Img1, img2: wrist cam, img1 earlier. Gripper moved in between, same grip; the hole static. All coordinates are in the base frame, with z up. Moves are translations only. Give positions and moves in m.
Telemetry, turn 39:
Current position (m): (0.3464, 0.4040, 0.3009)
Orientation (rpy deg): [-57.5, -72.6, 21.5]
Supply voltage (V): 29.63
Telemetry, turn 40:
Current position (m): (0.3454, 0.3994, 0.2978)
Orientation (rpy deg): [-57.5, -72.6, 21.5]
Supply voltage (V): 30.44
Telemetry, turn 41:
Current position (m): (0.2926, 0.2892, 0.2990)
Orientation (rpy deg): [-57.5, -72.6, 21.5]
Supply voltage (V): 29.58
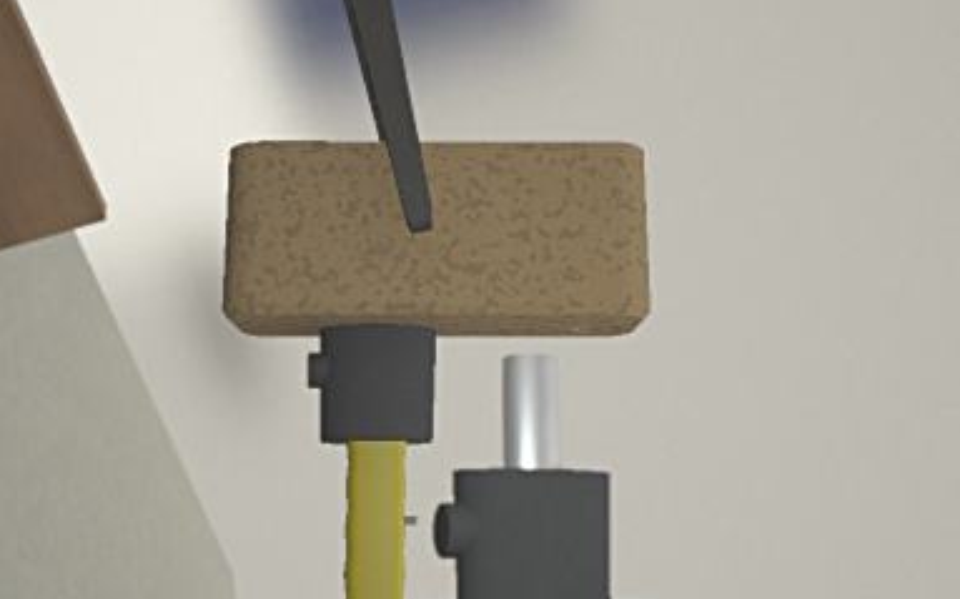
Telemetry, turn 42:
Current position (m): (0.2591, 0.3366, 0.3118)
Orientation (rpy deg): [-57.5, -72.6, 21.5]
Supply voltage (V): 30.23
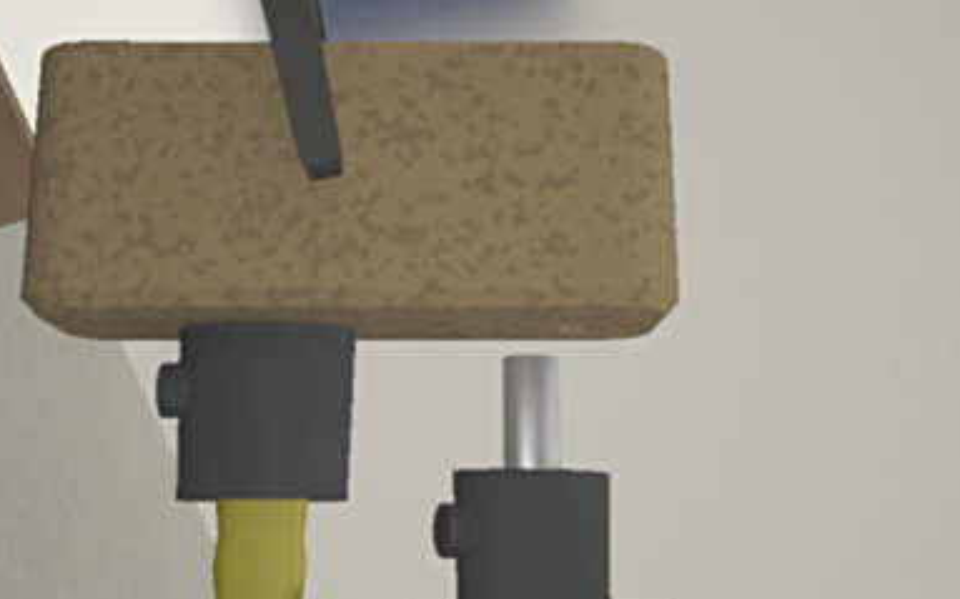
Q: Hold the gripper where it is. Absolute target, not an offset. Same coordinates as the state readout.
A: (0.2591, 0.3366, 0.3118)
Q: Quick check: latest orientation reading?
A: [-57.5, -72.6, 21.5]
